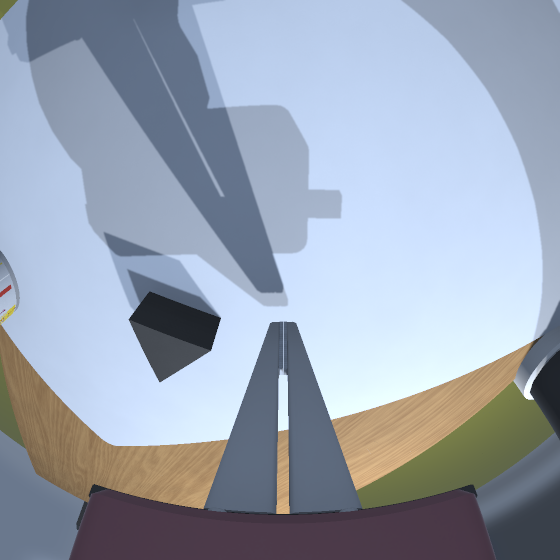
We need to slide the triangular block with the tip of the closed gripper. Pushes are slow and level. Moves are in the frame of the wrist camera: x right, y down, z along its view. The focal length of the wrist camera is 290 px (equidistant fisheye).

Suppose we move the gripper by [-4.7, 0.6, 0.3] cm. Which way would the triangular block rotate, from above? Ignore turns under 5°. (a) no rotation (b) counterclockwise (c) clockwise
a

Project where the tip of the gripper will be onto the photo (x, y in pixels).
[205, 331]

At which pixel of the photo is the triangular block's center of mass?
[173, 336]

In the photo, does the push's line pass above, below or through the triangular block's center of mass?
Through it

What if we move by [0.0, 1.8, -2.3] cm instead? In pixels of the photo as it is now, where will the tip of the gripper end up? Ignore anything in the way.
[283, 366]

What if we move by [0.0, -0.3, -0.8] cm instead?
[283, 321]

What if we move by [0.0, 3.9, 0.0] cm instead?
[283, 387]
